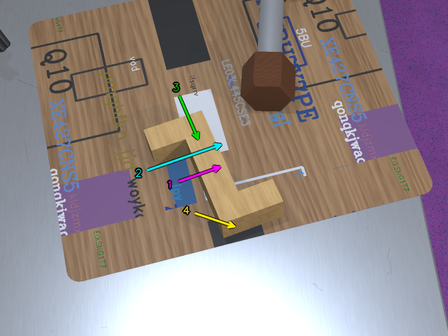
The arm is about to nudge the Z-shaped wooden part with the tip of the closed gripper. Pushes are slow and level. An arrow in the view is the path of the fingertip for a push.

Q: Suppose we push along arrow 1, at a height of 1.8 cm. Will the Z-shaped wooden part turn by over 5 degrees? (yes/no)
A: no
